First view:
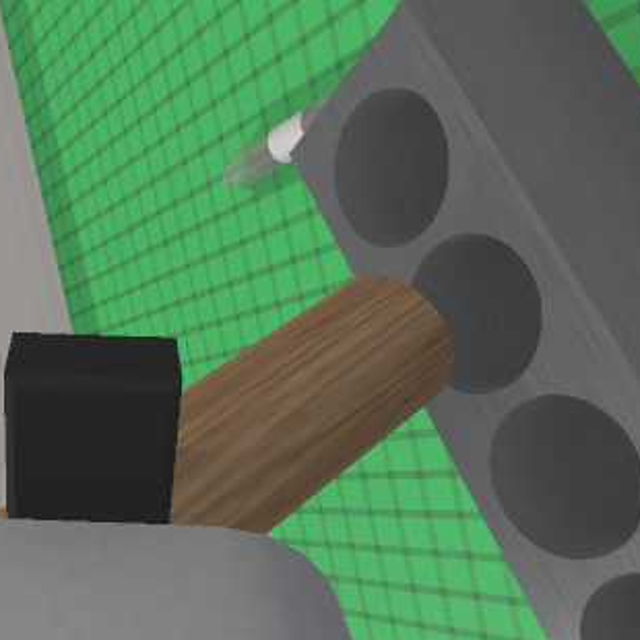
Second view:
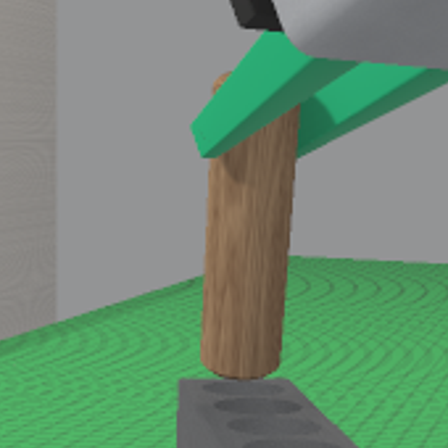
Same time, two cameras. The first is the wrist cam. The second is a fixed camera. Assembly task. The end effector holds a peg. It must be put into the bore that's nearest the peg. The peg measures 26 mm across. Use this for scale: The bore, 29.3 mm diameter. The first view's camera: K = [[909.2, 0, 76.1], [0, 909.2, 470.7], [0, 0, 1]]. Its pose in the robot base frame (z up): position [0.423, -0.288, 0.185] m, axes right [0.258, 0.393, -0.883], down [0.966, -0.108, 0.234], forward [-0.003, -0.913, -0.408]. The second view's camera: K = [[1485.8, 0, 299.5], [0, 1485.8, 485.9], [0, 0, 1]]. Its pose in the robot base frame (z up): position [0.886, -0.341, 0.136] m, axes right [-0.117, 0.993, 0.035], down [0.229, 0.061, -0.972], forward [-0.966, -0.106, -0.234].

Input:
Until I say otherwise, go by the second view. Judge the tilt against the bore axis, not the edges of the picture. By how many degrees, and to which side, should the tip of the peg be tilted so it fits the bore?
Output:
2° to the right
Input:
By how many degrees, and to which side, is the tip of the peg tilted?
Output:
2° to the left
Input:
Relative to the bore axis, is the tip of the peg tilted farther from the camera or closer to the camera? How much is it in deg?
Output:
Farther, 17°
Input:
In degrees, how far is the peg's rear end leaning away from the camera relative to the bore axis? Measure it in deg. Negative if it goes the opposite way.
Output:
-17
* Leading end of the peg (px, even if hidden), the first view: (392, 338)
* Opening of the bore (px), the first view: (470, 315)
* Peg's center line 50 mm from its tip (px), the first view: (207, 473)
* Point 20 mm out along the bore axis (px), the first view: (388, 334)
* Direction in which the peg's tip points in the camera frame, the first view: [0.74, -0.49, 0.46]
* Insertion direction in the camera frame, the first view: [0.88, -0.23, 0.41]
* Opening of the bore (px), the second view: (258, 406)
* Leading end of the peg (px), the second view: (239, 365)
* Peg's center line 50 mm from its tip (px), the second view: (249, 218)
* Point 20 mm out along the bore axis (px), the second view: (259, 345)
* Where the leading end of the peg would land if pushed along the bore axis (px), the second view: (238, 405)
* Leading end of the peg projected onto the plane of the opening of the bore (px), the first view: (444, 326)
